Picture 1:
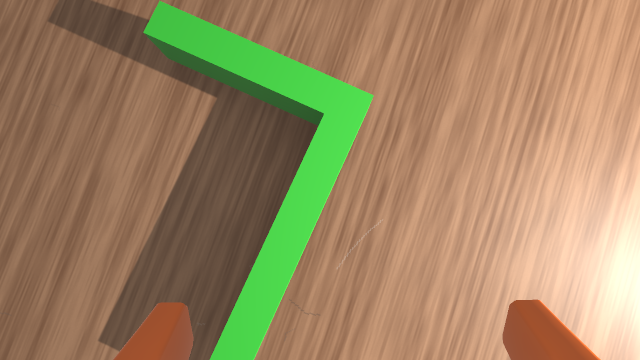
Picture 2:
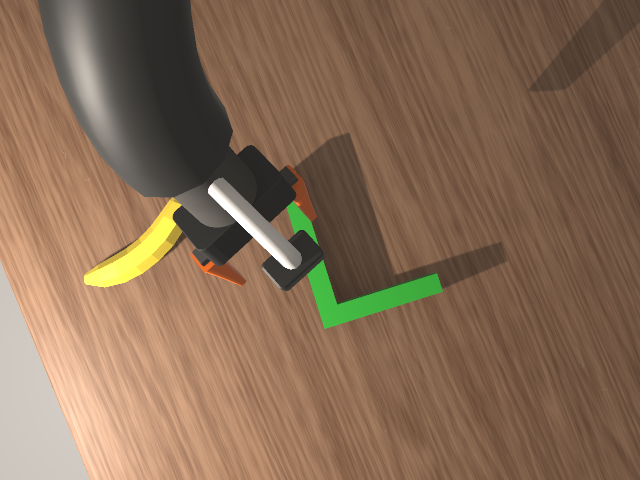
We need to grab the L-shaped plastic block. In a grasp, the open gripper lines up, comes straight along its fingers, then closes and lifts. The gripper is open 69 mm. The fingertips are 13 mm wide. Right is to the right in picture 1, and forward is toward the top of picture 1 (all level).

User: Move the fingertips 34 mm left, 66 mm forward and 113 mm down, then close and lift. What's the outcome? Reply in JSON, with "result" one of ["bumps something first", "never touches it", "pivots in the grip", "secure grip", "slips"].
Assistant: {"result": "bumps something first"}
